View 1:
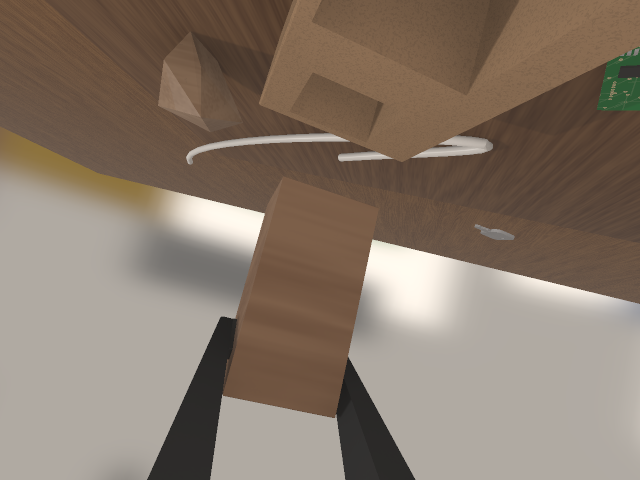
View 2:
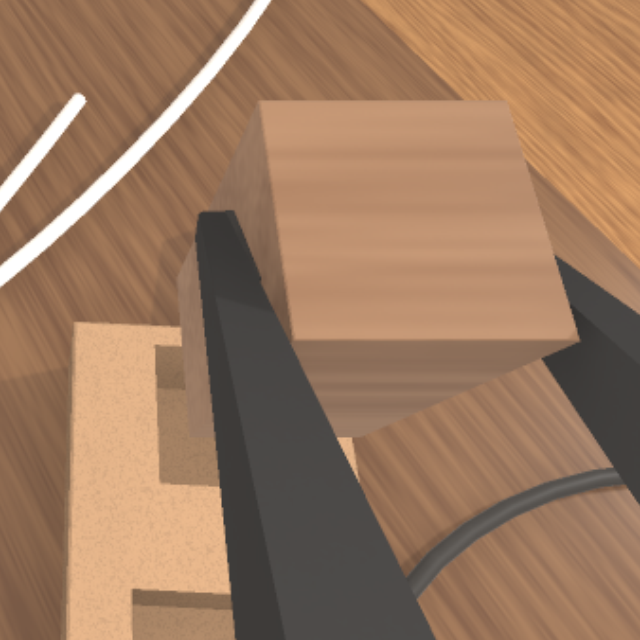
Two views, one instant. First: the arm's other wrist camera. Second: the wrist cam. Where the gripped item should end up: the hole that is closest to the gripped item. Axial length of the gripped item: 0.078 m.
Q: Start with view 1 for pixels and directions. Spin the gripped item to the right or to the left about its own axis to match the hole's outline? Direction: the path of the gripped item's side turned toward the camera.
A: right
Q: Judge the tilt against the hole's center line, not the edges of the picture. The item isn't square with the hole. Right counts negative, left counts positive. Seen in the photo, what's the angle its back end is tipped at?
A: -2°
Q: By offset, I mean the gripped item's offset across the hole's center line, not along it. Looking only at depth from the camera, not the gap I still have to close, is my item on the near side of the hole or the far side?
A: It's on the far side.
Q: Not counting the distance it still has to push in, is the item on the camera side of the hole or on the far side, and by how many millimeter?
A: On the far side, 0.8 mm.
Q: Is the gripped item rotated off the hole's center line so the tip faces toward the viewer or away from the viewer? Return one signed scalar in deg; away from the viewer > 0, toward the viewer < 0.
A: +7
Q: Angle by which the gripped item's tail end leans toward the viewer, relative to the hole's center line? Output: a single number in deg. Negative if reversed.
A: +7
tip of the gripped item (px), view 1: (318, 205)
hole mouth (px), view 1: (343, 112)
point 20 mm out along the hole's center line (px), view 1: (331, 154)
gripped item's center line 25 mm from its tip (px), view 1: (304, 261)
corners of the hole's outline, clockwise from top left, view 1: (312, 72), (407, 113), (366, 142), (289, 111)
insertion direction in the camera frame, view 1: [0.27, -0.95, 0.13]
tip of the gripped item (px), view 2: (263, 354)
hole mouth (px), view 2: (228, 414)
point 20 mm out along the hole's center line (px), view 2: (245, 390)
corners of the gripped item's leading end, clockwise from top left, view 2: (176, 278), (331, 278), (359, 437), (189, 437)
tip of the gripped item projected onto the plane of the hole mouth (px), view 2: (224, 412)
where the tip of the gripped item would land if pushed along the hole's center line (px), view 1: (345, 113)
